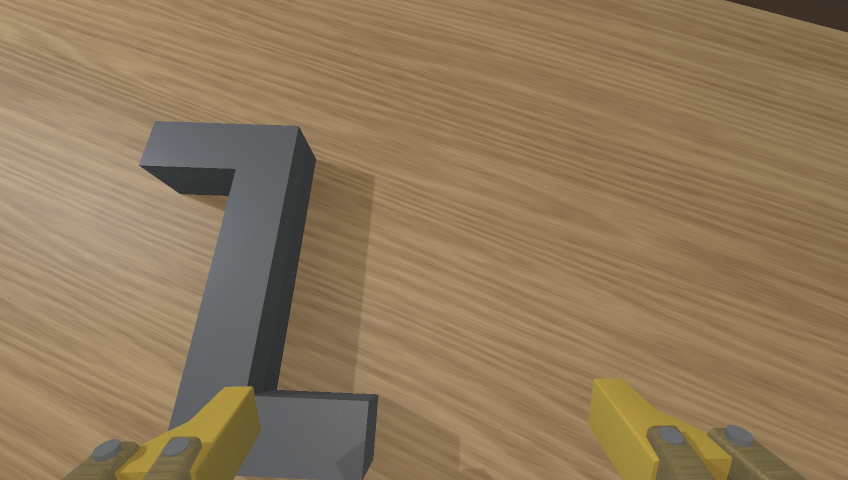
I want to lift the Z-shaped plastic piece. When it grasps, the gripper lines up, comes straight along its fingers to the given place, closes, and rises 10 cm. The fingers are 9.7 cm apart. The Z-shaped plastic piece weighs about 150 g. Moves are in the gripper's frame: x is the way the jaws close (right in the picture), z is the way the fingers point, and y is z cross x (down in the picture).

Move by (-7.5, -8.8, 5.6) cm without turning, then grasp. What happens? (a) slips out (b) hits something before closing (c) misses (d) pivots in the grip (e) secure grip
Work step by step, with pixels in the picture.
Open fingertips: (94, 111) and (350, 107)
Their height above the table: 5.8 cm
Way in: clear.
Between the pads: nothing. They close 3.1 cm short of it.
Answer: c
